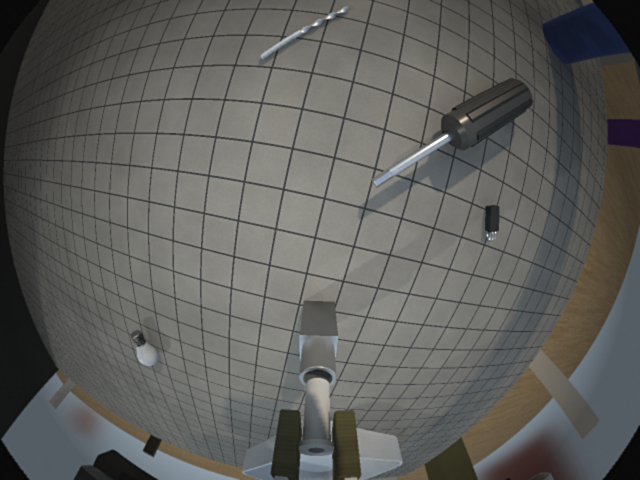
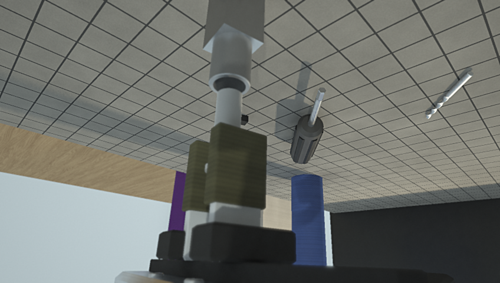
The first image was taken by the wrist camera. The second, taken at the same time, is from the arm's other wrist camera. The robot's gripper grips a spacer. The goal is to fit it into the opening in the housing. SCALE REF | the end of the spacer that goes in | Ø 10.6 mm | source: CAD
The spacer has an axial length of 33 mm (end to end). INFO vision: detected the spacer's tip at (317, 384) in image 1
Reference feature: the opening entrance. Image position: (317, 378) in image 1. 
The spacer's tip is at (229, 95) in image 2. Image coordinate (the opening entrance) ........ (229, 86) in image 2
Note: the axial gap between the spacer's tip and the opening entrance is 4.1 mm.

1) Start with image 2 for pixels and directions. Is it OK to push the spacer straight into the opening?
Yes. It's lined up and straight, so push it straight in.
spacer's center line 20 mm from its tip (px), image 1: (317, 421)
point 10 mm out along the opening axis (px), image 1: (317, 395)
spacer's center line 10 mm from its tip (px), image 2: (228, 116)
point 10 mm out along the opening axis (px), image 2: (227, 107)
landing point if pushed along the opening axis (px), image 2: (230, 86)
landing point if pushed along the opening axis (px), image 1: (317, 378)
